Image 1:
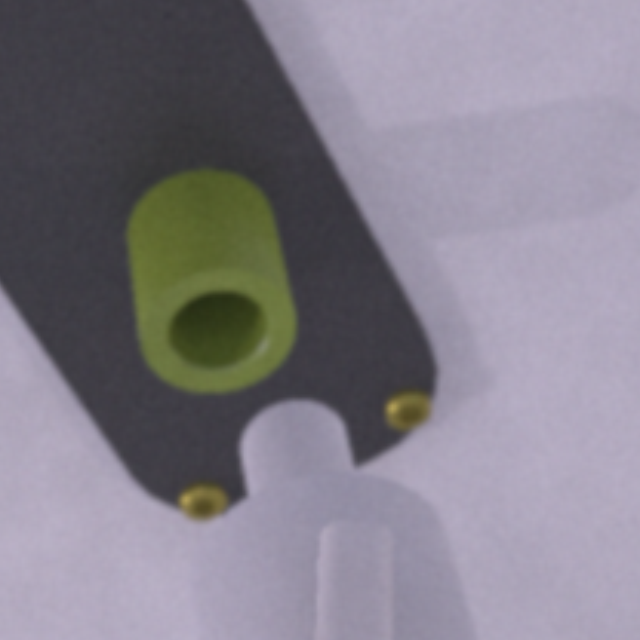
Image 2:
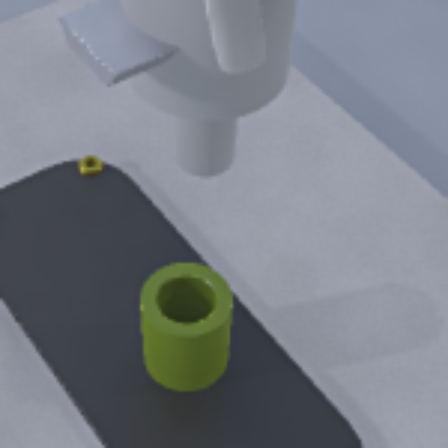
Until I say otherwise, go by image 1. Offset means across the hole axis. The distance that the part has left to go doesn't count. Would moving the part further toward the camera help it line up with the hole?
No
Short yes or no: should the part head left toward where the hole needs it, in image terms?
Yes
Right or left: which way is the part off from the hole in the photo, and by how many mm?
Right, 4.6 mm
